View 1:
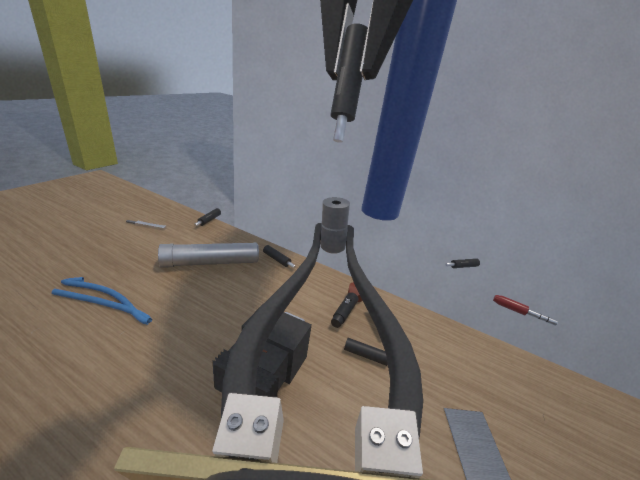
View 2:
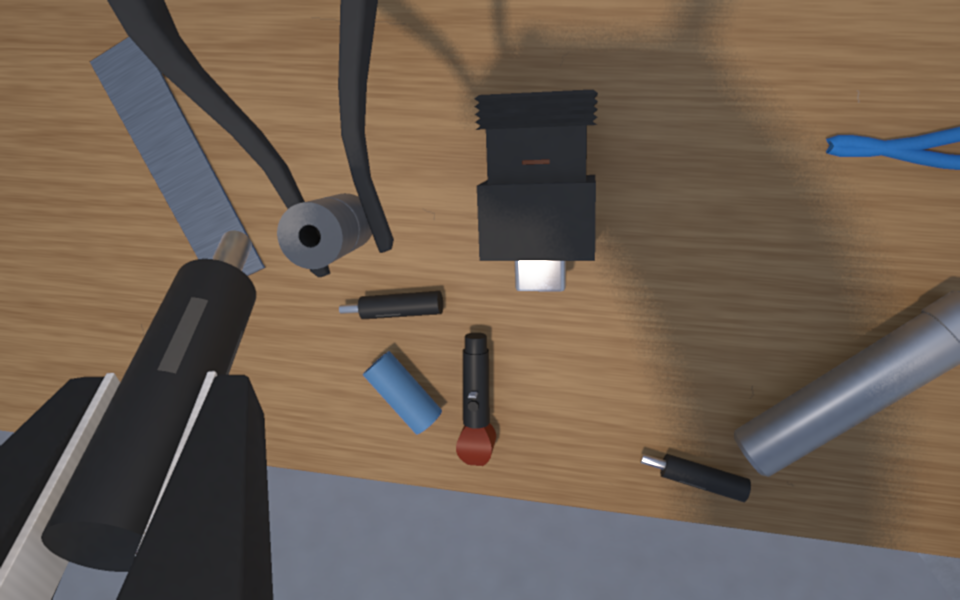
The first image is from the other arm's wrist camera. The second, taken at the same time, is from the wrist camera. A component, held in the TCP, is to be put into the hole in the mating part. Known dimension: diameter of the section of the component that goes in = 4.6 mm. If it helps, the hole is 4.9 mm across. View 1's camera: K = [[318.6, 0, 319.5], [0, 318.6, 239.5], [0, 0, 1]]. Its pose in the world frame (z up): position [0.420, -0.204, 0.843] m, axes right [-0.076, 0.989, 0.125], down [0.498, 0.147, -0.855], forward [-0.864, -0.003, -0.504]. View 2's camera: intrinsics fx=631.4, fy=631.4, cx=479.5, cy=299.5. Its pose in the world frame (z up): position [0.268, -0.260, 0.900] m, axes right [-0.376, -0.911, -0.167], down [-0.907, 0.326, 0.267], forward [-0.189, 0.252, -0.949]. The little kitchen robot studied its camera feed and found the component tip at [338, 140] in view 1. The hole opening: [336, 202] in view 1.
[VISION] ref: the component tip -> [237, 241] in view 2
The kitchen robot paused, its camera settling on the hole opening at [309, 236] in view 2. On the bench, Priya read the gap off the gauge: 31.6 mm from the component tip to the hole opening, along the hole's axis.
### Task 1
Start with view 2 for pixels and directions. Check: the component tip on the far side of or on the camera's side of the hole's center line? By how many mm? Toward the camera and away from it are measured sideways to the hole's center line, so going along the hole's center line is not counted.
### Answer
1.1 mm to the camera's side
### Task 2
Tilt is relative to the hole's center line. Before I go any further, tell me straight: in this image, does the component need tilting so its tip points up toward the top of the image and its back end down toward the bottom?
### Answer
No
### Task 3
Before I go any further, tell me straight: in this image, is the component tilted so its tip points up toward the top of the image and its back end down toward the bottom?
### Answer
Yes
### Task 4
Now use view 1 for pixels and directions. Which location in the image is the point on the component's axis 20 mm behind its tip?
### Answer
[346, 97]
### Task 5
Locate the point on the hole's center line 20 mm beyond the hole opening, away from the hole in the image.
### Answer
[339, 164]
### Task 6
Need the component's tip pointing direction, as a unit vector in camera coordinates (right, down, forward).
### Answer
[-0.18, 0.98, 0.01]
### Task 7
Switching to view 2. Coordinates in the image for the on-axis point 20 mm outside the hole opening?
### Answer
[269, 251]
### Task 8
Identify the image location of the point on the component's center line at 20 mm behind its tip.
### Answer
[196, 333]
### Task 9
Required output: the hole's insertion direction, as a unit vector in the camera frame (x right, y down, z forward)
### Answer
[0.09, -0.24, 0.97]
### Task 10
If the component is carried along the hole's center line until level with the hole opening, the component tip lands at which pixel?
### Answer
[308, 219]
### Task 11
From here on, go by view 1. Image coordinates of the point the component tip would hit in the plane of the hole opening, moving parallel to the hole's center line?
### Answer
[333, 204]
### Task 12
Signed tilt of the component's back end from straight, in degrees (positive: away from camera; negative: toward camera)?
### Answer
+30°
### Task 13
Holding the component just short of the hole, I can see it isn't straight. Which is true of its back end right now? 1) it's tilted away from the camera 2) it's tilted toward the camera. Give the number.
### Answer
1
